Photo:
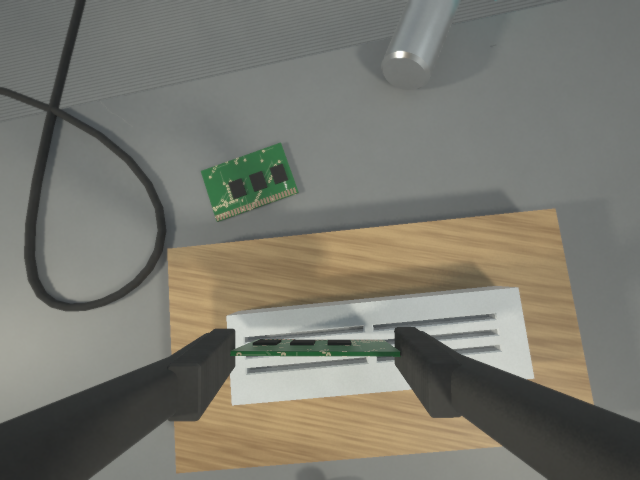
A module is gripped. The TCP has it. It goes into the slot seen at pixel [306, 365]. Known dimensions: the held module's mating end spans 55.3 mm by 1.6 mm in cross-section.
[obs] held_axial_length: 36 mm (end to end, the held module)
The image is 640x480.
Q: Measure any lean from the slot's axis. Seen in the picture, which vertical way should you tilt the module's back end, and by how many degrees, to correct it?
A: Down, 6°
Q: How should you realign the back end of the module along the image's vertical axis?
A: Tilt it down
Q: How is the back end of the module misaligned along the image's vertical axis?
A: Tilted up
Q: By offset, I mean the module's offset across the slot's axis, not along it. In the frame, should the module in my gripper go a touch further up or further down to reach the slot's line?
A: down
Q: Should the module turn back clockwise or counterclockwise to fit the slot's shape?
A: counterclockwise
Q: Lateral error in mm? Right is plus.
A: 6.3 mm
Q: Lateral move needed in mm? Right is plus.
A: -6.3 mm
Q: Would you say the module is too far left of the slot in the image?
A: No
